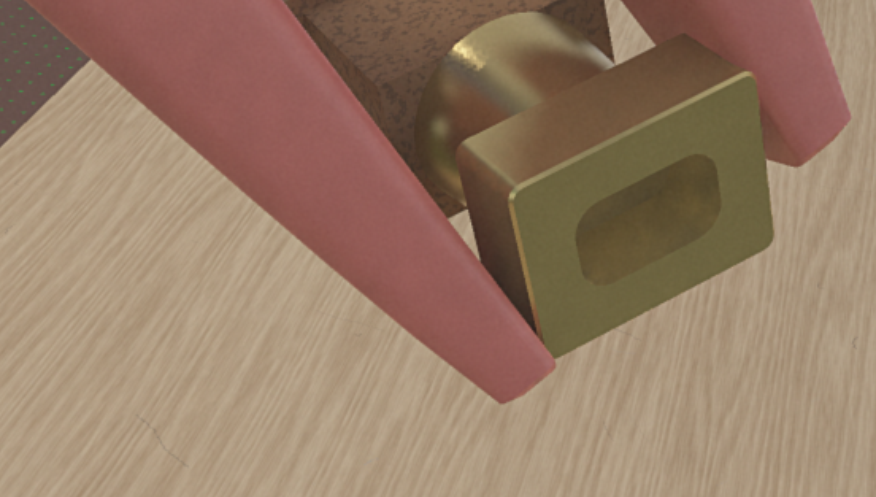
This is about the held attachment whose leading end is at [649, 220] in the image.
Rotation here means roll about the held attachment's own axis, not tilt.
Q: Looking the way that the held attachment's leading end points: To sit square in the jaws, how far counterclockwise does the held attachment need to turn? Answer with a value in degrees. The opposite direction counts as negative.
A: -17.0
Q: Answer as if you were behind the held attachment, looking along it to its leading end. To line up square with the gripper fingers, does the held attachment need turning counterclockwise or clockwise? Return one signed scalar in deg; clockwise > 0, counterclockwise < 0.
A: 17.0
